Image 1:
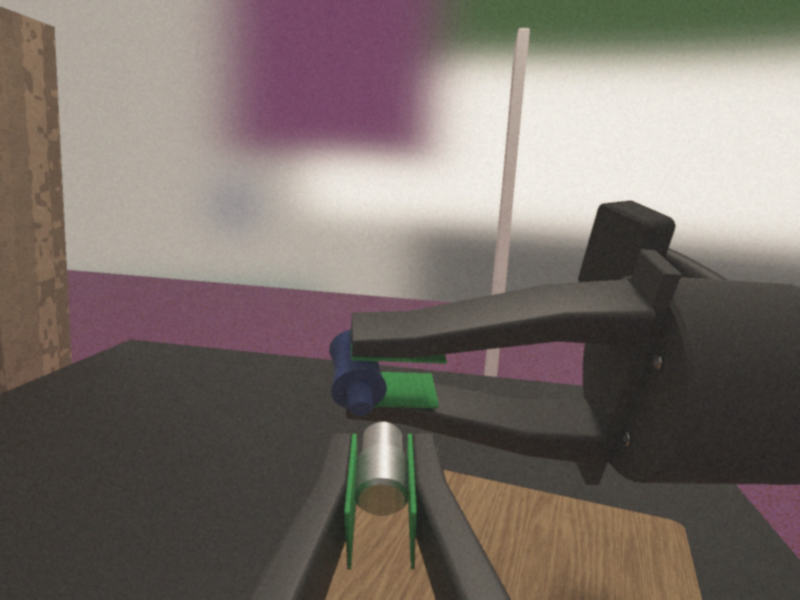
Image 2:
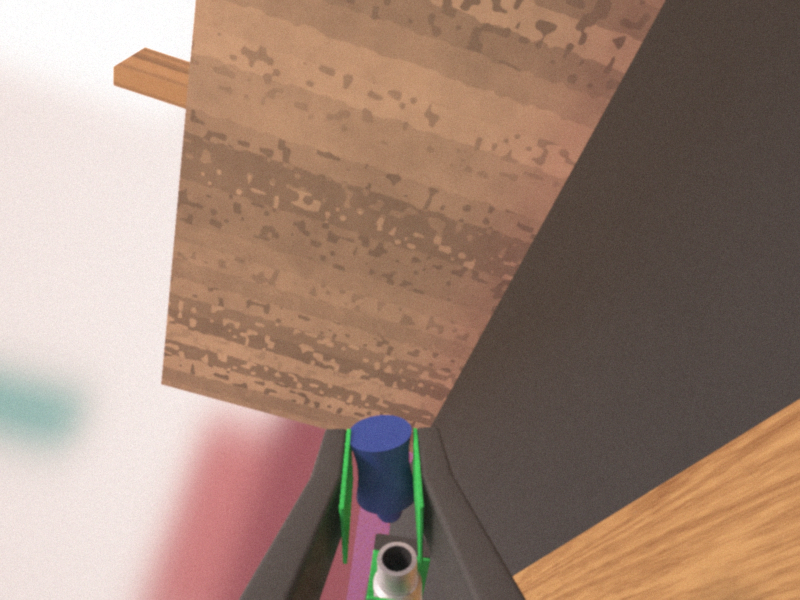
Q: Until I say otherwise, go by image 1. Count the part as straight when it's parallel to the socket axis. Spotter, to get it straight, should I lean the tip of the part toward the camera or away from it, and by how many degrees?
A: Toward the camera, 5°
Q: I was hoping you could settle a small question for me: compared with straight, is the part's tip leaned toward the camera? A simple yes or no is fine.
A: No
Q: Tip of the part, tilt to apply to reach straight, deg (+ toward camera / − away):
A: 5°
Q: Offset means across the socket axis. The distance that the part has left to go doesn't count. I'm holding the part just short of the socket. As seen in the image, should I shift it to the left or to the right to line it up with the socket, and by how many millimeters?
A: To the right, 7.0 mm
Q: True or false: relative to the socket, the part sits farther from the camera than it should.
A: False
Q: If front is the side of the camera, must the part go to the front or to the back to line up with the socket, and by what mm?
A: To the back, 2.2 mm.
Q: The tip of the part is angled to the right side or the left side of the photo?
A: It is angled to the right side.
